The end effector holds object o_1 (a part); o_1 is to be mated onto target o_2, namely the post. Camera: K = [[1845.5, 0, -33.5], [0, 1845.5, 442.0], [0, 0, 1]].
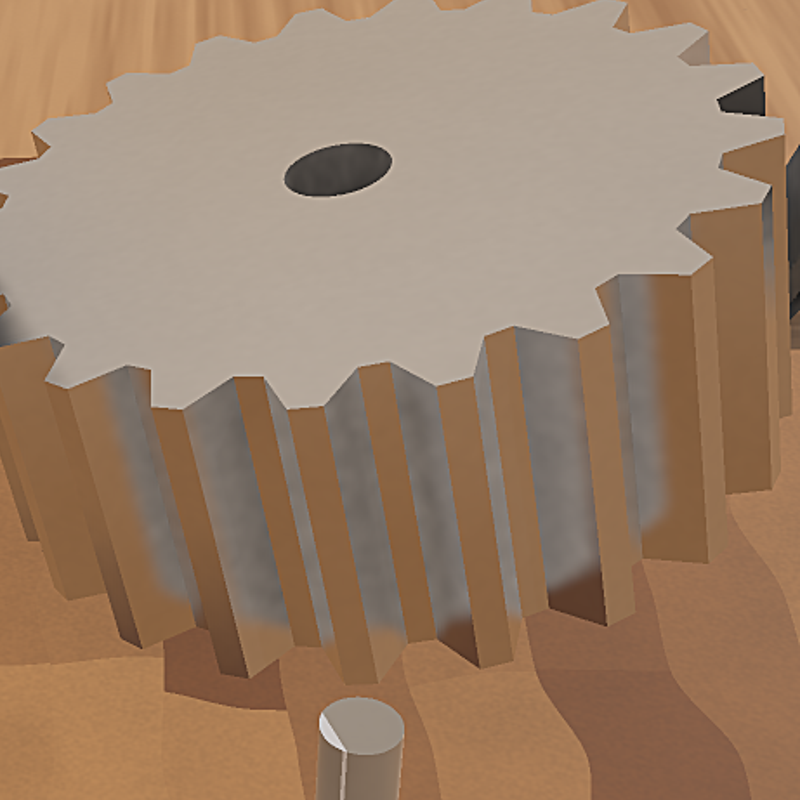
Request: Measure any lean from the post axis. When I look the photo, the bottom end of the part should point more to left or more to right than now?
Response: left
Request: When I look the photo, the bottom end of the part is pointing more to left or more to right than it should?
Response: right
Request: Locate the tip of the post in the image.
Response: (361, 725)
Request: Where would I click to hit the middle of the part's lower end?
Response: (382, 423)
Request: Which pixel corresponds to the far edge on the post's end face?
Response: (363, 697)
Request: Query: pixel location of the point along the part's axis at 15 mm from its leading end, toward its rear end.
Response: (342, 198)
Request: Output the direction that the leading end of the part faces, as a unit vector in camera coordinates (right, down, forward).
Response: [0.26, 0.80, 0.54]
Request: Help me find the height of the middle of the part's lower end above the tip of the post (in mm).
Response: 23.7 mm
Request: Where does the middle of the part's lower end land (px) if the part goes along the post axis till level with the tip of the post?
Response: (361, 725)
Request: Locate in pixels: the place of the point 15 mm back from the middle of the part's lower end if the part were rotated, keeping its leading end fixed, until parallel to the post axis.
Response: (398, 190)
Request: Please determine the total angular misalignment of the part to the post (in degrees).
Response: 11°
